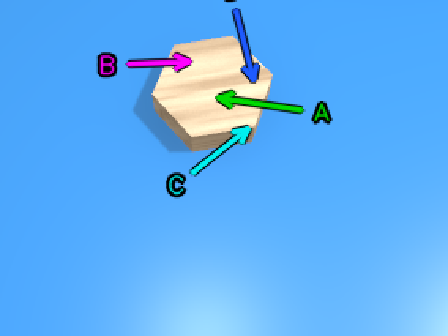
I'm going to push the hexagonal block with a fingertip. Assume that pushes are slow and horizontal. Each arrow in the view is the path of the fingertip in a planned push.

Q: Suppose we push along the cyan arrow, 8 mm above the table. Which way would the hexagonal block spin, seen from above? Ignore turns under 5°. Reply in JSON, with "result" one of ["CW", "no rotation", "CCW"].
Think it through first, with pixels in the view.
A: The push goes from [193, 172] to [247, 129].
In the view, it goes mostly right.
The center of mass is at [212, 93].
The push's line passes below the center of mass.
Pushing right, below the center of mass, turns it counterclockwise.
Answer: {"result": "CCW"}
